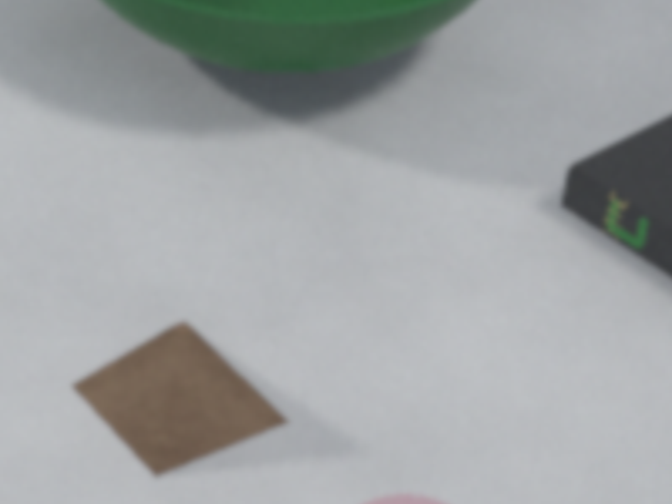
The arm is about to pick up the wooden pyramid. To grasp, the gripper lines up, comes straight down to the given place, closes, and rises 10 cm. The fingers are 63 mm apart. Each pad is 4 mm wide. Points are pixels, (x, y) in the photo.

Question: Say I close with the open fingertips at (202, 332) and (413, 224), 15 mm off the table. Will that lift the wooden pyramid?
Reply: No
